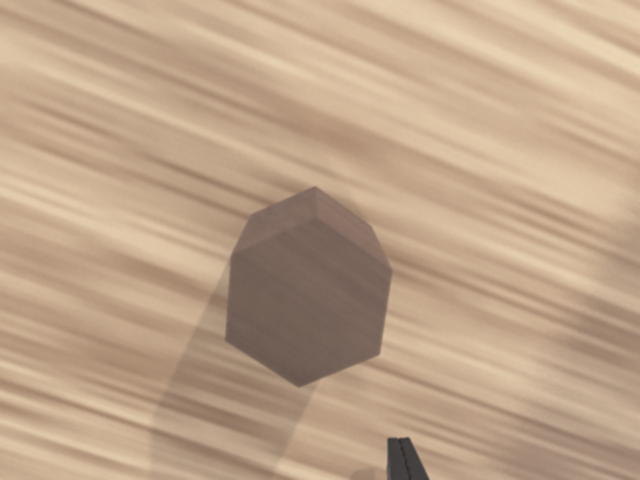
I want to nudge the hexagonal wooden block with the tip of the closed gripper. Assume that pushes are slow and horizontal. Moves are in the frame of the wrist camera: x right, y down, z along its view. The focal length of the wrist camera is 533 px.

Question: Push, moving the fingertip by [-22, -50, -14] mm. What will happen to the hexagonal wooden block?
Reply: It slides along with almost no turn.

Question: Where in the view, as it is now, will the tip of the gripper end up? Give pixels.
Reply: [322, 289]

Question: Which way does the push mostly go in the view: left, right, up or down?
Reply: up

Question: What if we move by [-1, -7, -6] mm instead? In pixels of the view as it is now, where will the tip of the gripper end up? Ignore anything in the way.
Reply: [395, 435]
